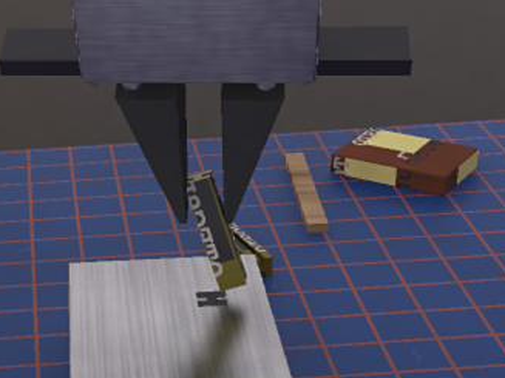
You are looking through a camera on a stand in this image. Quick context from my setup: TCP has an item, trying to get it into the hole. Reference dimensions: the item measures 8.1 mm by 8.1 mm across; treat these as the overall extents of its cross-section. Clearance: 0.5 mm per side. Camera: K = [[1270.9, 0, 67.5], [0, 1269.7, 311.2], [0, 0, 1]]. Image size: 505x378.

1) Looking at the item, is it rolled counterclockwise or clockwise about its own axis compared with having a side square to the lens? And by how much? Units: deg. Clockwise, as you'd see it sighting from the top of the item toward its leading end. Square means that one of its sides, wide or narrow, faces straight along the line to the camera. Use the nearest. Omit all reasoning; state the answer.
Clockwise, 9°
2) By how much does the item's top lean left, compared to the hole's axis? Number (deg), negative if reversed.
18
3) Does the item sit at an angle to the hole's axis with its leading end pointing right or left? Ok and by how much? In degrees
Right, 18°
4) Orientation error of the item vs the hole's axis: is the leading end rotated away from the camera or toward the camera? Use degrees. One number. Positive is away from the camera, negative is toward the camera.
-8
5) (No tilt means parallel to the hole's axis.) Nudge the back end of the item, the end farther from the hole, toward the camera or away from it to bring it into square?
Toward the camera
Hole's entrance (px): (212, 298)
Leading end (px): (233, 283)
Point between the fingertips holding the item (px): (206, 214)
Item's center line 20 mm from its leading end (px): (213, 224)
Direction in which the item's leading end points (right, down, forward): [0.34, 0.89, 0.30]
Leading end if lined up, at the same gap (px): (212, 283)
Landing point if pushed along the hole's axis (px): (233, 298)
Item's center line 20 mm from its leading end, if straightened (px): (234, 224)
